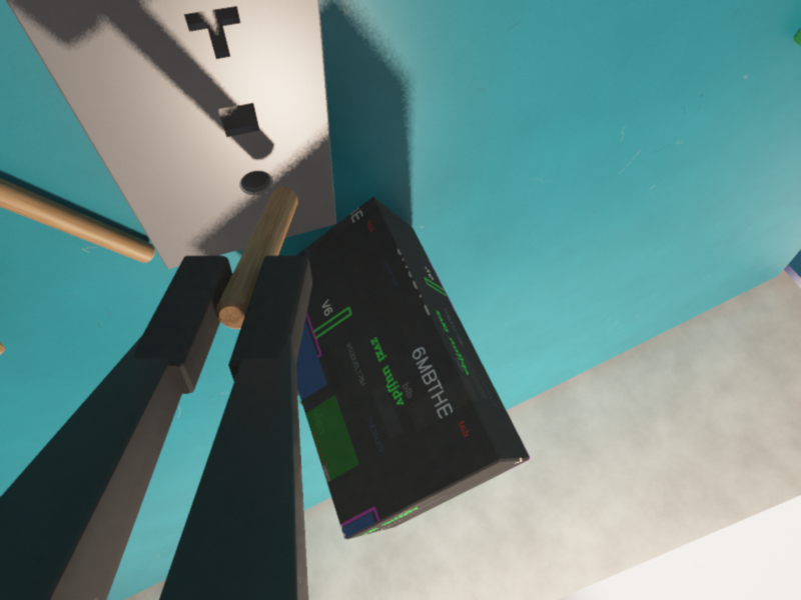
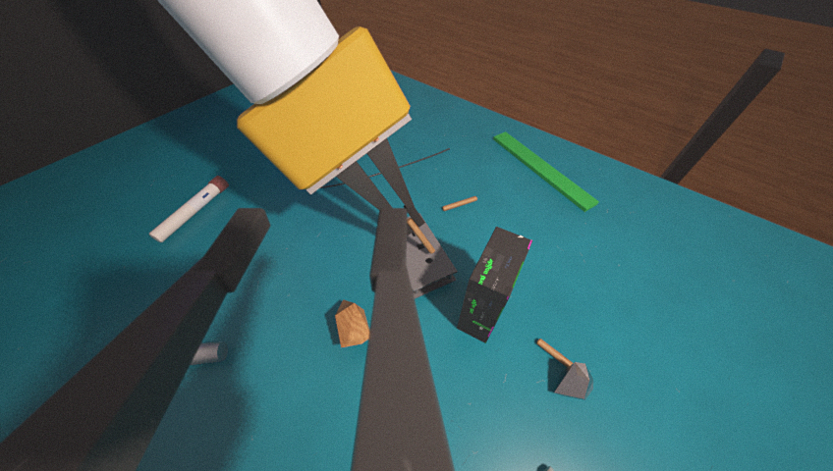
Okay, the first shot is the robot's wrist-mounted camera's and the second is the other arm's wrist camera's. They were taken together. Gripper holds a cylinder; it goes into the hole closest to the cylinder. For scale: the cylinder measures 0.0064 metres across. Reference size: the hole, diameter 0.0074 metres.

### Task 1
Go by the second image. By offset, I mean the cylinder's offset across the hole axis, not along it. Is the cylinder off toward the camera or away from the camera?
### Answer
away from the camera
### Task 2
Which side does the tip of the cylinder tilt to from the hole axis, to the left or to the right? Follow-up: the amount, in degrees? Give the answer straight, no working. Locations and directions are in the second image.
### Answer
right, 31 deg
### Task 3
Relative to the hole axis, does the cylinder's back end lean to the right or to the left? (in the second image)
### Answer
left
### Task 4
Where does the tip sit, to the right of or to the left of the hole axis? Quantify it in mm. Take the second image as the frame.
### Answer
right, 3.5 mm
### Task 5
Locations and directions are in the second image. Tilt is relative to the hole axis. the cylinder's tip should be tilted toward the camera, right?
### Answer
no
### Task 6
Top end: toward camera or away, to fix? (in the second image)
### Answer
toward
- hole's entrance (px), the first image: [256, 183]
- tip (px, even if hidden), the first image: [285, 197]
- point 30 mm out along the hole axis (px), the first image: [288, 276]
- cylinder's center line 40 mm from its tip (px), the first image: [244, 292]
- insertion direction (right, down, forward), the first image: [-0.37, -0.81, 0.45]
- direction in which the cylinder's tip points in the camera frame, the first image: [0.00, -0.59, 0.81]
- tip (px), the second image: [432, 251]
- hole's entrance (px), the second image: [428, 260]
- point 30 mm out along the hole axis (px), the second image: [429, 243]
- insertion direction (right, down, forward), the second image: [0.01, 0.60, 0.80]
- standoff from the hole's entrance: 9.1 mm
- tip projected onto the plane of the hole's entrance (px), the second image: [432, 256]
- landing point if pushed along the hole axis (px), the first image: [275, 171]
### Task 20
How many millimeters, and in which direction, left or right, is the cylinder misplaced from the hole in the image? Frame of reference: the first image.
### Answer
5.4 mm, right
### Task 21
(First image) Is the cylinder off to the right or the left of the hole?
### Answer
It's off to the right.
